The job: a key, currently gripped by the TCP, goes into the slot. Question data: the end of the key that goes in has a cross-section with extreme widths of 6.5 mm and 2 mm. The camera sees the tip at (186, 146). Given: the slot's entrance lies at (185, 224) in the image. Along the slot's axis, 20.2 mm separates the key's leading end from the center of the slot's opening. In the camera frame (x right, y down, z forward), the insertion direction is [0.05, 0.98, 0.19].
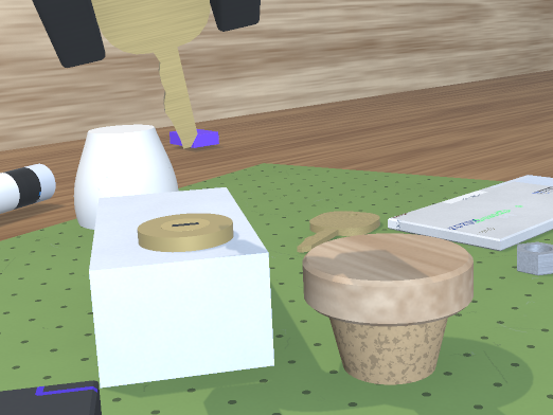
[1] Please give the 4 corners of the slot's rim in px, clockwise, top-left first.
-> (171, 224), (198, 222), (199, 224), (172, 227)

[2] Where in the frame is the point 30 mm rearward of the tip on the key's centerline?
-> (159, 32)

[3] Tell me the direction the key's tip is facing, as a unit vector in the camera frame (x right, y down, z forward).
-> [0.15, 0.86, 0.49]

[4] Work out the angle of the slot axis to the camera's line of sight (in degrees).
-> 76°

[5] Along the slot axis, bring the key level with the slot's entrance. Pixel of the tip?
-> (192, 224)

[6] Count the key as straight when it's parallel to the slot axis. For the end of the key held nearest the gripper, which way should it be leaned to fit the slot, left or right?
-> right

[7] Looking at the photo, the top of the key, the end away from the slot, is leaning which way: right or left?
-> left

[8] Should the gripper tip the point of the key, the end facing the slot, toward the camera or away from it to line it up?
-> Toward the camera

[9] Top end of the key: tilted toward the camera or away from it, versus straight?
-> Toward

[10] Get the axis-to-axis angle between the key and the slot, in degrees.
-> 19°
